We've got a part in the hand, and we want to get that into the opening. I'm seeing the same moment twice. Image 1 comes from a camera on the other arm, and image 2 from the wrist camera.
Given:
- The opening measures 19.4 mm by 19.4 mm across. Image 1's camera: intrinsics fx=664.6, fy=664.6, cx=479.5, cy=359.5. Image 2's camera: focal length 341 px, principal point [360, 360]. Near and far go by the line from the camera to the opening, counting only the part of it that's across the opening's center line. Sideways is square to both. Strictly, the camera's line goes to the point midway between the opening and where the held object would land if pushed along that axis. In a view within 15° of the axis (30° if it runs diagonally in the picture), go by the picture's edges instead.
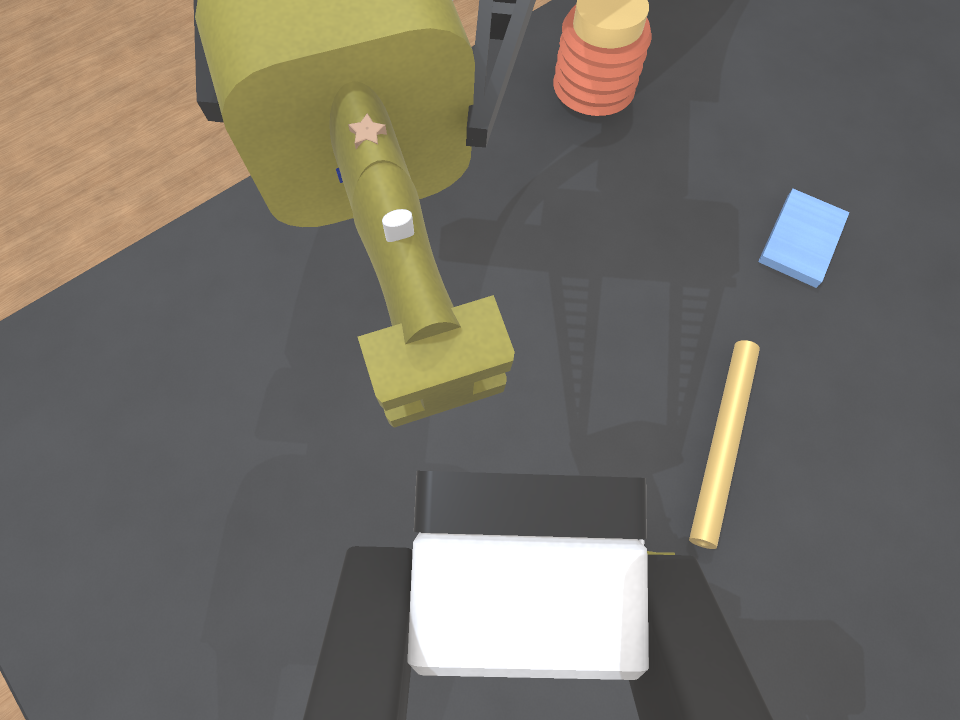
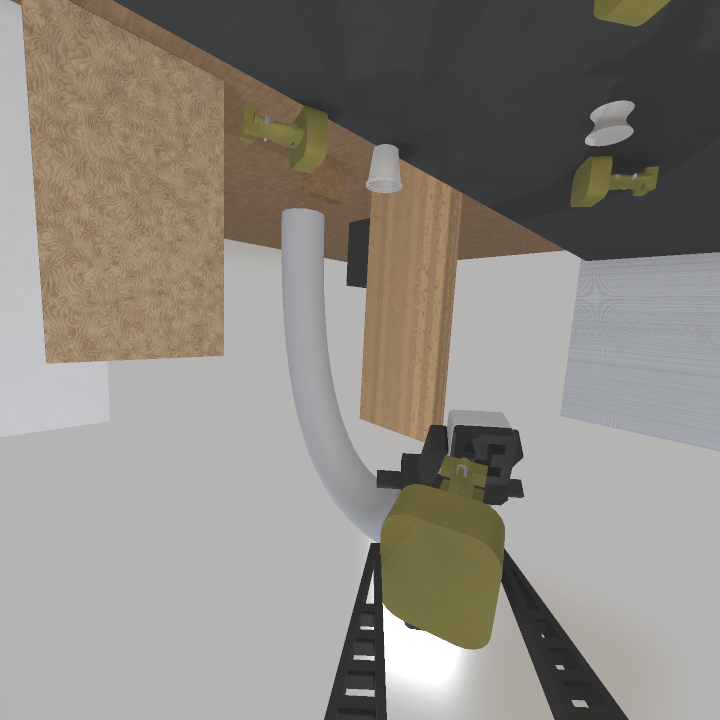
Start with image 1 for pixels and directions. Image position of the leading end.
[448, 396]

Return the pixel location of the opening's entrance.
[521, 475]

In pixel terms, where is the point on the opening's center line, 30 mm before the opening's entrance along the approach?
[525, 278]

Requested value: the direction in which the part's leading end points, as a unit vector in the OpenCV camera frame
[0.32, 0.91, -0.25]

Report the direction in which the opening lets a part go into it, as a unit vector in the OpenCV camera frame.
[-0.03, 0.98, -0.18]

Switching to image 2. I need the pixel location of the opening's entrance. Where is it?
[483, 459]

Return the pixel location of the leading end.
[464, 477]

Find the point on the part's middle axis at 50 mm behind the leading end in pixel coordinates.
[441, 556]

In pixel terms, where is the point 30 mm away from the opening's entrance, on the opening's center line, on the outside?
[501, 506]

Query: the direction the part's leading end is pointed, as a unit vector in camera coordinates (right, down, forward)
[0.43, -0.24, 0.87]

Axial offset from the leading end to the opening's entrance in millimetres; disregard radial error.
10.9 mm

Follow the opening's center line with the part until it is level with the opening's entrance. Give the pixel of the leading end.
[459, 462]

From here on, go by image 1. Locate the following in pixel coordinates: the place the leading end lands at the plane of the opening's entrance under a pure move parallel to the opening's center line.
[445, 472]

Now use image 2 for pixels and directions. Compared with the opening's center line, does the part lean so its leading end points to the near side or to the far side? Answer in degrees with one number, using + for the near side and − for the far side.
-13

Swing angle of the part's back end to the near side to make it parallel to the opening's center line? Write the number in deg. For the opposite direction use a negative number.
-13

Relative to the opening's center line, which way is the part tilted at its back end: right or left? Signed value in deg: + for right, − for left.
-17

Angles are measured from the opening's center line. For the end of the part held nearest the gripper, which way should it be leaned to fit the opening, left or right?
right

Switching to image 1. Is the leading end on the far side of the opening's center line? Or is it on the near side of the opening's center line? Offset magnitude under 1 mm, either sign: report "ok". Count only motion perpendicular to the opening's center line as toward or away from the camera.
Near side

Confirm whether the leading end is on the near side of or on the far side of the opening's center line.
Near side
